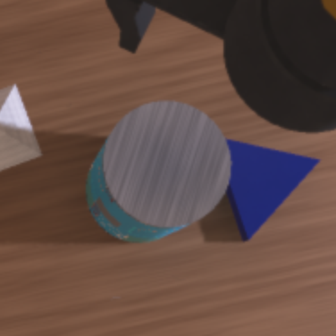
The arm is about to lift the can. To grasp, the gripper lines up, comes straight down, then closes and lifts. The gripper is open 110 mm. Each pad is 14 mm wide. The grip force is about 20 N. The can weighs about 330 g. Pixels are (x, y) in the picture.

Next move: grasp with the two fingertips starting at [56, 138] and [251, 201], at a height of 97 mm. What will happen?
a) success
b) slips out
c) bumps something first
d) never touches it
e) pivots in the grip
a
